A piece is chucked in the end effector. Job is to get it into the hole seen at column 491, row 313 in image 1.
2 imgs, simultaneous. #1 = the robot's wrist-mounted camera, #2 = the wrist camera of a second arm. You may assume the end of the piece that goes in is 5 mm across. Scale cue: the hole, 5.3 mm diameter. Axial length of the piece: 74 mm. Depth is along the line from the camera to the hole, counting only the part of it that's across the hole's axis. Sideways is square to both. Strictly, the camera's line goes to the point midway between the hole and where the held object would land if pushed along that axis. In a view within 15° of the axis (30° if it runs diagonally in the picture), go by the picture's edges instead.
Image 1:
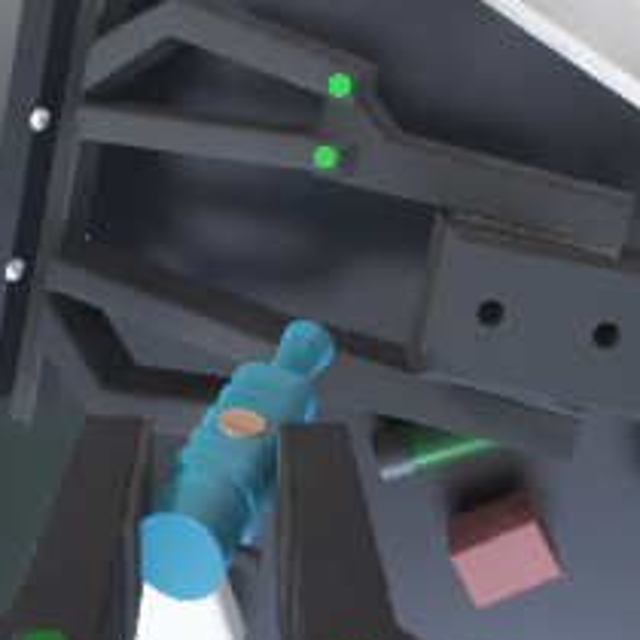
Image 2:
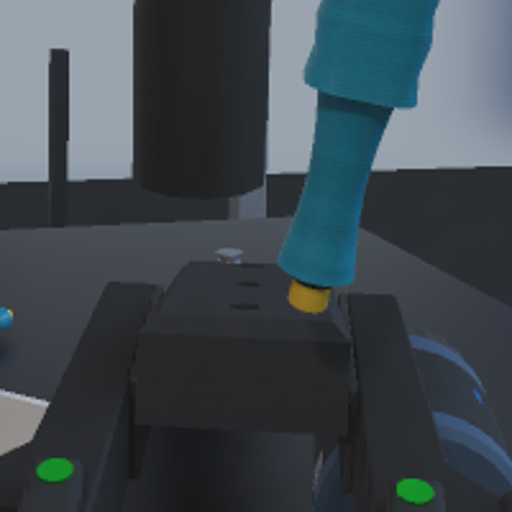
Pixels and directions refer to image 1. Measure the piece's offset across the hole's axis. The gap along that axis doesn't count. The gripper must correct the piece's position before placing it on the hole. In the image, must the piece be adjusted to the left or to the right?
To the right
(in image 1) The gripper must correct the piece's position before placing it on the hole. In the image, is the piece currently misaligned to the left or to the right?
To the left
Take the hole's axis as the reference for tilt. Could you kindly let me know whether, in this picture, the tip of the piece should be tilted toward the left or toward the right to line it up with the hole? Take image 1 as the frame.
The tip should be tilted toward the left.
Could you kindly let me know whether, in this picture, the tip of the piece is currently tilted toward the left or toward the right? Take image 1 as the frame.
The tip is tilted toward the right.
